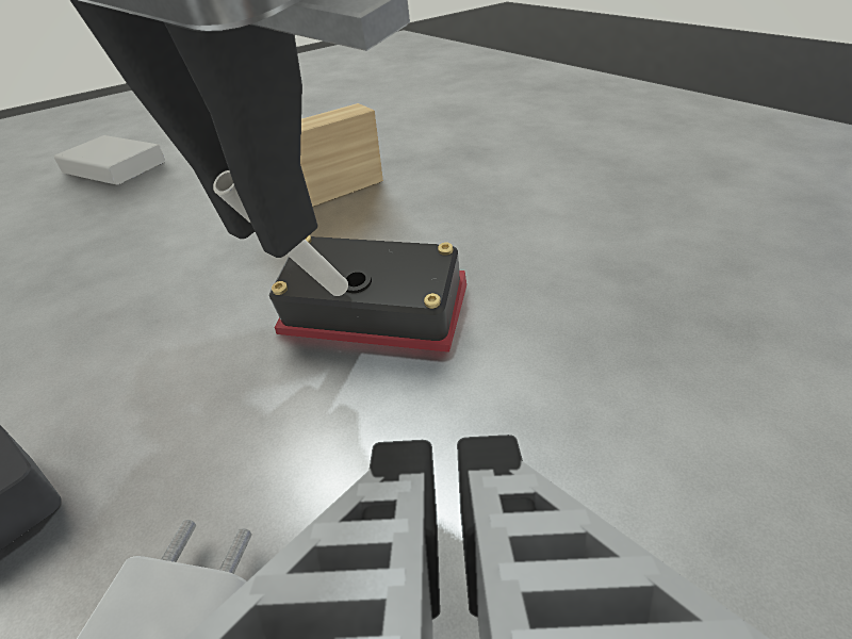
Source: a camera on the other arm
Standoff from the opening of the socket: 4.1 mm
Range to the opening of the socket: 22.8 cm
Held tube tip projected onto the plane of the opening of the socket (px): [341, 293]
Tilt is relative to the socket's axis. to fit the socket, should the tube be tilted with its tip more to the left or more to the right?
left
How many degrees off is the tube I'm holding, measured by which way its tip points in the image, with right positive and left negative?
17°
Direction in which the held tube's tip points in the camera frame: [0.30, 0.36, 0.88]
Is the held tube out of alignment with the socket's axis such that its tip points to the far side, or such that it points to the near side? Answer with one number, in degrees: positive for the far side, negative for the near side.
13
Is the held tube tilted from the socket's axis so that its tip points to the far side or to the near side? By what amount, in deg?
13° to the far side
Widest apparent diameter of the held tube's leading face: 20 px
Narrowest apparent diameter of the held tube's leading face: 16 px
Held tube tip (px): [339, 286]
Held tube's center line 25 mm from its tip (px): [309, 259]
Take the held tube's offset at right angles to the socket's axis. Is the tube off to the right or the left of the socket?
It's off to the left.
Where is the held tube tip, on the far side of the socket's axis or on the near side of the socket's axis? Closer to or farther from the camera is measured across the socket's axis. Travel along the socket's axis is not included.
Near side
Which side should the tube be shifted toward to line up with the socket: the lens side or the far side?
the far side
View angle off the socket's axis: 46°
